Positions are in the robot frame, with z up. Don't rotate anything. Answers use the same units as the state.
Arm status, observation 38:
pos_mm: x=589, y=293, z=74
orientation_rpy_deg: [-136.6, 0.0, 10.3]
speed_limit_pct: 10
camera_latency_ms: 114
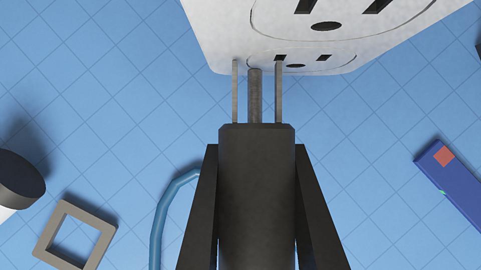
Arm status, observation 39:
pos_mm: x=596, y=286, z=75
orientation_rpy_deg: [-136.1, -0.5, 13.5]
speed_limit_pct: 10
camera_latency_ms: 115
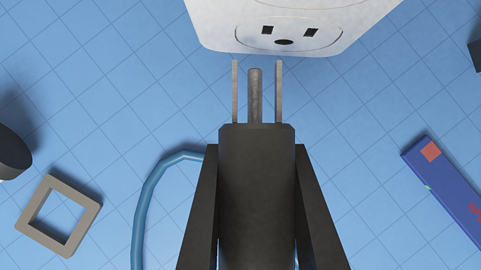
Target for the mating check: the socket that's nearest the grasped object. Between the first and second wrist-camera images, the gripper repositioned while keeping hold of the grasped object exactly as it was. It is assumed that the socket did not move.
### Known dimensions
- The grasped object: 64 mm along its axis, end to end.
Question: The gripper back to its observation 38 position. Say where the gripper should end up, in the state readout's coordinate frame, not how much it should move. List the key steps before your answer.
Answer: Now at x=596, y=286, z=75
Move by x=-7, y=7, z=-1
x: 596 - 7 = 589
y: 286 + 7 = 293
z: 75 - 1 = 74
So: x=589, y=293, z=74

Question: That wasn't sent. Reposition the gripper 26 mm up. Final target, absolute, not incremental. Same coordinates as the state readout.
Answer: x=596, y=286, z=101
